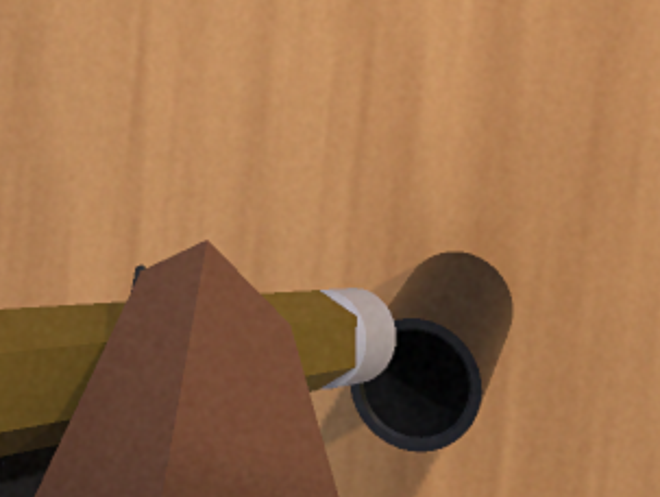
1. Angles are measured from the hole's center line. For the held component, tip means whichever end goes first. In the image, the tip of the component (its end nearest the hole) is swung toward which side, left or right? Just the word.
right
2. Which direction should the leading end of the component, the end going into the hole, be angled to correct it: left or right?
left
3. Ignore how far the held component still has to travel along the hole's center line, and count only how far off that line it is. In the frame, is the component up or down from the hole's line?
It's up from the line in the frame.
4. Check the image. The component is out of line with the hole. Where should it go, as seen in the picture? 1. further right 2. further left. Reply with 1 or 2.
2
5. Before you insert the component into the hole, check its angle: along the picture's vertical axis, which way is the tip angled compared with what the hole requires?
Down
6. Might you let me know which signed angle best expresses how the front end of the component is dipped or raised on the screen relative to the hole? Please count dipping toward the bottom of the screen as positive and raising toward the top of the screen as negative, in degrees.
+13°
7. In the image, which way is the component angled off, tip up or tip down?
Tip down
